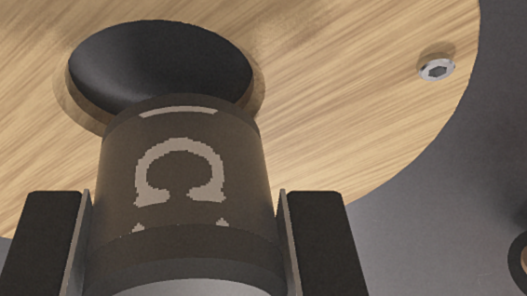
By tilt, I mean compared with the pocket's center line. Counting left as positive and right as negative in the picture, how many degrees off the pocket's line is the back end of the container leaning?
-2°
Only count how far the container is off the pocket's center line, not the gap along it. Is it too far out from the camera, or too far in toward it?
Too far out from the camera, 12.1 mm.
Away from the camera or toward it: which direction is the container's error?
Away from the camera.
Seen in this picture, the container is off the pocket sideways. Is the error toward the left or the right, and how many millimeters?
Toward the right, 4.9 mm
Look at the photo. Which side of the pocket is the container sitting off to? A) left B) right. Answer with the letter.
B
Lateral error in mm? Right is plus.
4.9 mm
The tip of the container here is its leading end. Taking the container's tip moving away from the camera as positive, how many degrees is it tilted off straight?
5°
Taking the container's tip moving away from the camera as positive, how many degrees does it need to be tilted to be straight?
-5°
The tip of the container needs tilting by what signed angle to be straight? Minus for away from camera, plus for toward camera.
+5°
